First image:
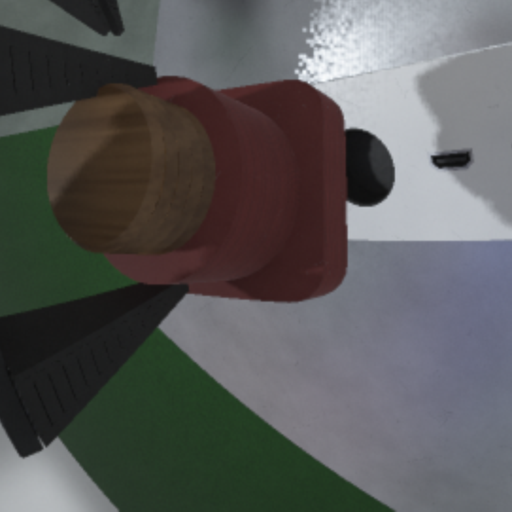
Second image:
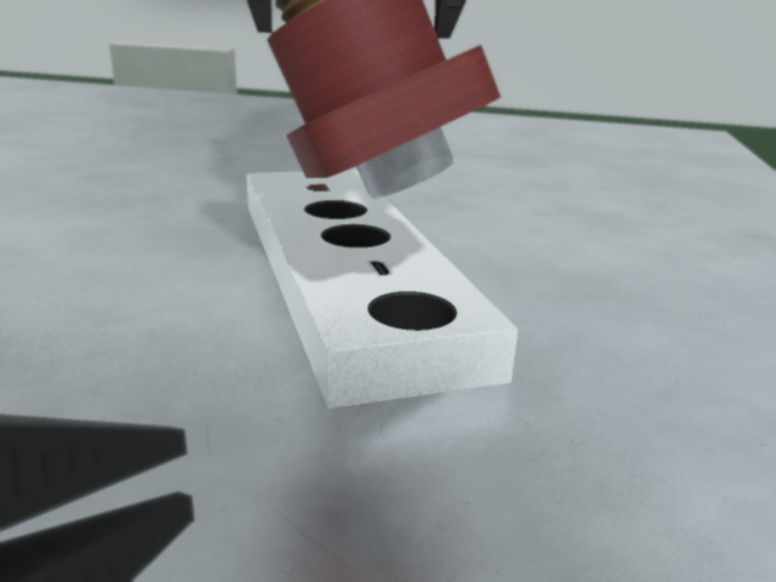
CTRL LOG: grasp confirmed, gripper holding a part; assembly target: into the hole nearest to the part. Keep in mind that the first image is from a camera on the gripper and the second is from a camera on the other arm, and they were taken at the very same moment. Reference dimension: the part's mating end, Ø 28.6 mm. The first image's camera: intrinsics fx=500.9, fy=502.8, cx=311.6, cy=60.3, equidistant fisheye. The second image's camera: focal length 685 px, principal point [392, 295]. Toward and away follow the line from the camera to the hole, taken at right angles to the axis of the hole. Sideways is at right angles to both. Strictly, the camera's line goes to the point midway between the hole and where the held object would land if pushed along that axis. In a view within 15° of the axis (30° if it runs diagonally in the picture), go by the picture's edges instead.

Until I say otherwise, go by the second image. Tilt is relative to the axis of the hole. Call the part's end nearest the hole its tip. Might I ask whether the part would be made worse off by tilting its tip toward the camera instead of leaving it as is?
Yes

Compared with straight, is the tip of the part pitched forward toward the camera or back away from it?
The tip is pitched forward toward the camera.

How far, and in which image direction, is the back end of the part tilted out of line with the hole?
26° to the left

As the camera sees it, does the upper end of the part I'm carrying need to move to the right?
Yes

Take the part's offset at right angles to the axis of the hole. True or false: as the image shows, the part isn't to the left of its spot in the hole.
False

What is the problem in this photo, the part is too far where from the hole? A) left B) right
A

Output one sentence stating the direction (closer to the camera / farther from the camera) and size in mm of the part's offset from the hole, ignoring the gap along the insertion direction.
The part is 2.4 mm closer to the camera.

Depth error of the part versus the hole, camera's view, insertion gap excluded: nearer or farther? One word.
nearer
